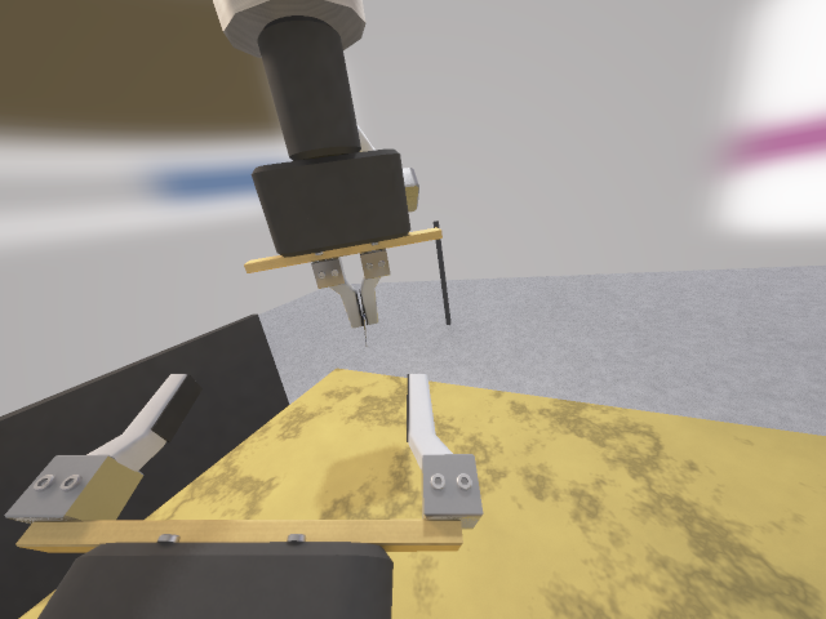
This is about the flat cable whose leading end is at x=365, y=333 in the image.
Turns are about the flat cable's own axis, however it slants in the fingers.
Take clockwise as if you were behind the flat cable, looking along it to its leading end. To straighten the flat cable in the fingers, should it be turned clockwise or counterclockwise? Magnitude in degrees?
7.9° clockwise

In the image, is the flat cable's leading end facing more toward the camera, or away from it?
toward
